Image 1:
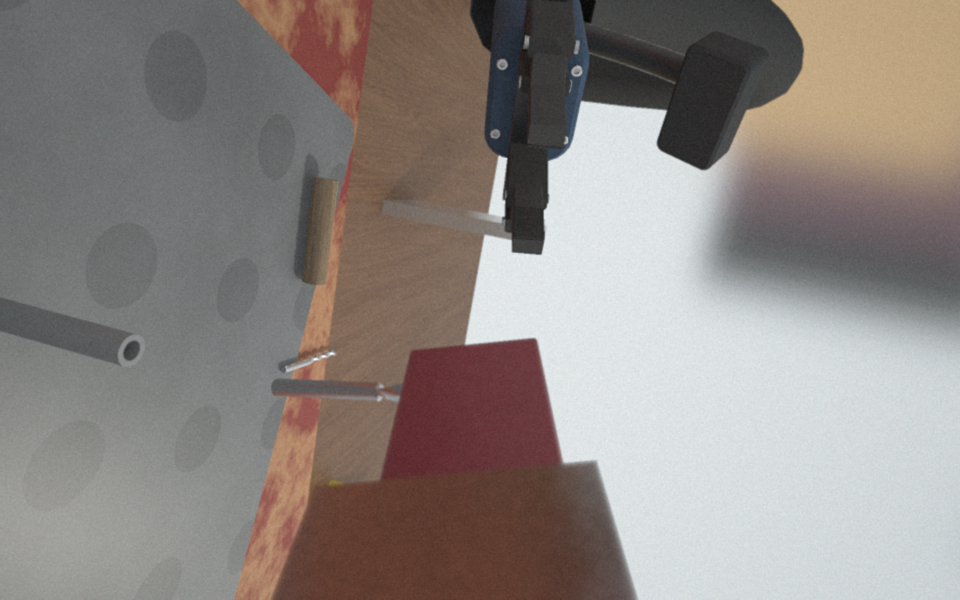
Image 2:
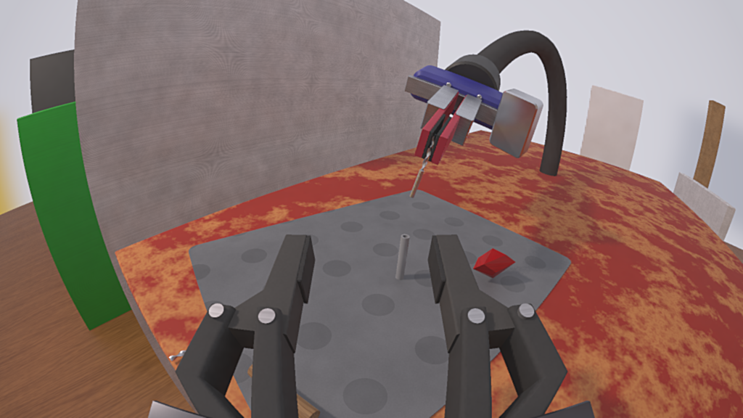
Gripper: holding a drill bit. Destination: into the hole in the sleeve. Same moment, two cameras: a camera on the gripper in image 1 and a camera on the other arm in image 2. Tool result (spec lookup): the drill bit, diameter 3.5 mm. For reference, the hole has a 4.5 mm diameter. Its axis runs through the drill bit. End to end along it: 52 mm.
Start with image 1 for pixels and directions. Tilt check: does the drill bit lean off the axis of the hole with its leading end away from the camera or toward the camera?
Away
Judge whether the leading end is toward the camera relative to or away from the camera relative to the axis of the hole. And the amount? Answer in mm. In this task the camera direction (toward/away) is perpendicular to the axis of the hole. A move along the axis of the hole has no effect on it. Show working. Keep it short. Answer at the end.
Image 1: leading end at (275, 387), hole at (131, 350)
Image 2: leading end at (411, 197), hole at (405, 236)
Let g be the gap along the axis, d the offset away from image 1's camera, and s the offset downward in image 1
s ≈ -0.6 mm
In image 1 it looks 26.3 mm out along the axis: 0.77 g + 0.64 d = 26.3
In image 2 it looks 30.4 mm out along the axis: 0.88 g - 0.3 d + 0.38 s = 30.4
Solving: g = 34.6 mm, d = -0.6 mm
So: 0.6 mm toward
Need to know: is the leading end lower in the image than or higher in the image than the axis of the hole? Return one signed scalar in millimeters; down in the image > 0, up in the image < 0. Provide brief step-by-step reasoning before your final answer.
Leading end at (275, 387), hole at (131, 350)
Gap along the axis ≈ 34.7 mm
Pushed straight in, it lands at (130, 347)
Its miss has a component of 3.1 px up in the image
Scale that way ≈ 4.87 px/mm
Offset = 3.1 / 4.87 = 0.6 mm
So: -0.6
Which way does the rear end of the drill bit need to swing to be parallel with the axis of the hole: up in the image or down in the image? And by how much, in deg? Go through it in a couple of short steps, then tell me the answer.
Leading end at (275, 387)
20 mm back along its center line: (365, 391)
If it were straight, that would be at (366, 412)
The difference has a component of 19.7 px up in the image
At about 5.32 px/mm, that's 19.7 / 5.32 = 3.7 mm
Its rear end leans asin(3.7 / 20) = 11° that way, so its leading end points down in the image
So: 11° down
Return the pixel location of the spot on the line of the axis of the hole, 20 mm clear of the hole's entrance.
(212, 373)
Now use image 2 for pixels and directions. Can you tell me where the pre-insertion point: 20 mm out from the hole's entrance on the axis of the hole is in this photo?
(408, 214)
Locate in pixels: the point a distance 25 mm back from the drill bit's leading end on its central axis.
(422, 168)
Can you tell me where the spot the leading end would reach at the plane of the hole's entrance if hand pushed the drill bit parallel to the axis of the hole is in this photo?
(406, 236)
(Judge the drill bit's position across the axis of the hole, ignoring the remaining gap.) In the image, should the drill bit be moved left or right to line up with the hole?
Left
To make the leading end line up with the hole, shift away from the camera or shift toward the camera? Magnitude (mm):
0.0 mm
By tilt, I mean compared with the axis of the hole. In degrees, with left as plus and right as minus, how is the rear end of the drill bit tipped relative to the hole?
-13°
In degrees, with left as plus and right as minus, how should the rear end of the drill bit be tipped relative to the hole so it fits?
+13°
